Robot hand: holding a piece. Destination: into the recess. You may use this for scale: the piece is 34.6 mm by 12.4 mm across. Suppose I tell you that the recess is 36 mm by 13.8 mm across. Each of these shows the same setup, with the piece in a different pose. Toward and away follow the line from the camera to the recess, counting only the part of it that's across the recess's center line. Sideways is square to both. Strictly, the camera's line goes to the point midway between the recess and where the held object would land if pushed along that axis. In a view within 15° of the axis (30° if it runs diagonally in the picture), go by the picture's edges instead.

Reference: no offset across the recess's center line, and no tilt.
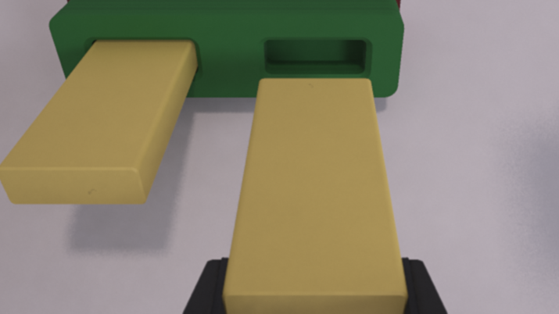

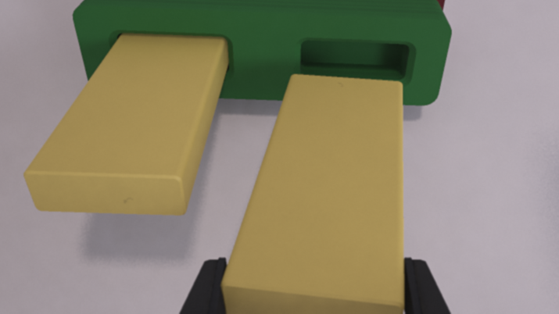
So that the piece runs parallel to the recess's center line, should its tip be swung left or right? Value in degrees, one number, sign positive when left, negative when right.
8
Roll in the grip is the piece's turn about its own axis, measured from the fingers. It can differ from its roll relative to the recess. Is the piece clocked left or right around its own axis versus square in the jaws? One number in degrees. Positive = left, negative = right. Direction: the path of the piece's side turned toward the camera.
0
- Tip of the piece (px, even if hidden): (345, 93)
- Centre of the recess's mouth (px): (354, 63)

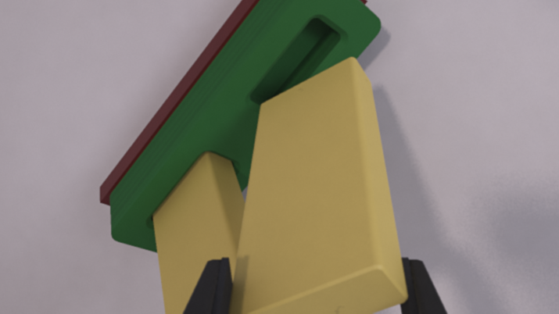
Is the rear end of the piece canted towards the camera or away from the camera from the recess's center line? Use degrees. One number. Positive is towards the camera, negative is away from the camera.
10
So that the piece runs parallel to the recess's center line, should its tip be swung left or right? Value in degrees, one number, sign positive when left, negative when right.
17
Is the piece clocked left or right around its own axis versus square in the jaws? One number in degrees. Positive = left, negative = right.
31
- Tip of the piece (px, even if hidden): (314, 94)
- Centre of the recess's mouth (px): (296, 70)

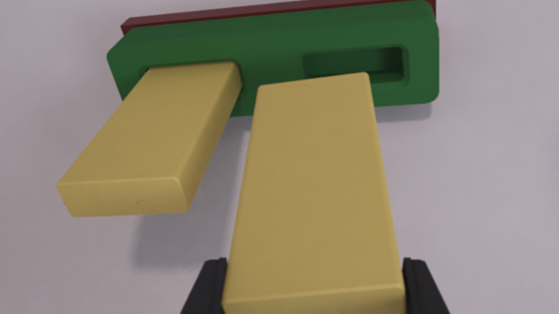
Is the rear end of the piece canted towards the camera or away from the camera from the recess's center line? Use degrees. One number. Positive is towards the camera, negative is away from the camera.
-3
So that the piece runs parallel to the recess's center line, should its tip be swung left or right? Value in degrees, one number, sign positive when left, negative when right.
-5
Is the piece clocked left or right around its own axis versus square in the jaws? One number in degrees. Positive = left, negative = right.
9
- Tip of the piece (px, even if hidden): (315, 94)
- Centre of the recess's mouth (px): (352, 70)

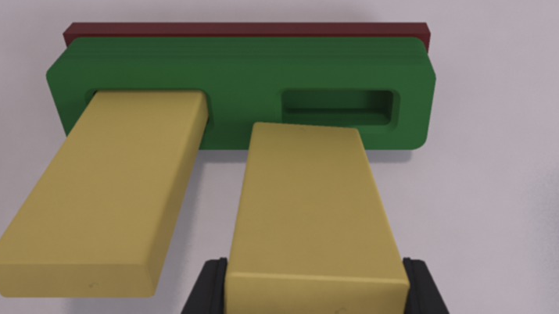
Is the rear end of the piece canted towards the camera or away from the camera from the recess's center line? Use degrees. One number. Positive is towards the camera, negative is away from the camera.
14
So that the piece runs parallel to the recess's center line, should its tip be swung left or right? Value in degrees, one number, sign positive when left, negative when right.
-3
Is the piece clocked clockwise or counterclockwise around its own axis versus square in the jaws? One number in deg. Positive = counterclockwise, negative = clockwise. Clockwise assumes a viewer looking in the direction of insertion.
-5
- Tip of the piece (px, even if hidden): (305, 142)
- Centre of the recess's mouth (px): (337, 111)

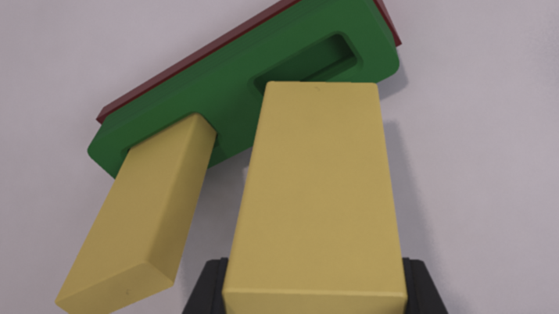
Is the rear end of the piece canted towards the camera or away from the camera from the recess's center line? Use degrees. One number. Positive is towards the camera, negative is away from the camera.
1
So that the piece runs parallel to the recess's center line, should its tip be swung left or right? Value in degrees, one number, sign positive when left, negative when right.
1
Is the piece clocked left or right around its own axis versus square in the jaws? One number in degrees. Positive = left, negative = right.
0
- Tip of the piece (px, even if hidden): (321, 98)
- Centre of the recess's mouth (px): (304, 75)

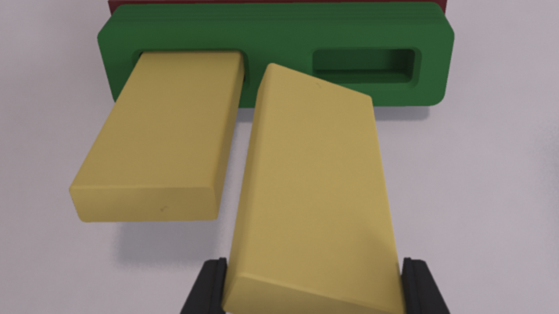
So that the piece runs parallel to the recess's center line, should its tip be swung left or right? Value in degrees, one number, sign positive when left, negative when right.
1
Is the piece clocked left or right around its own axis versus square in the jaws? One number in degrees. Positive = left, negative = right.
-21
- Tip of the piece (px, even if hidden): (315, 94)
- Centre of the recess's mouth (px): (363, 69)

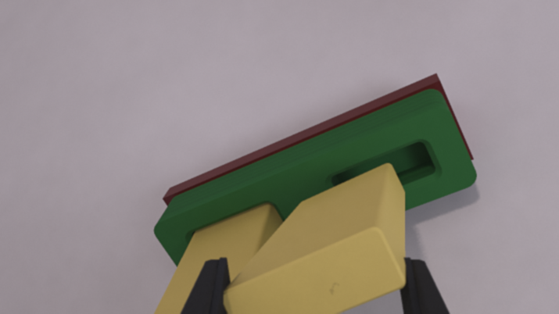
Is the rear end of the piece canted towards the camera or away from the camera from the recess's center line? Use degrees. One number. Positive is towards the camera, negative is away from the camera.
18
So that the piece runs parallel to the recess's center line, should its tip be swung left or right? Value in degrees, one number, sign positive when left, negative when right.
4
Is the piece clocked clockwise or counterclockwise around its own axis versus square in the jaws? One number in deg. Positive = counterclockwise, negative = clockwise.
26
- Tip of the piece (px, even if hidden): (351, 199)
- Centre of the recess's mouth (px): (382, 177)
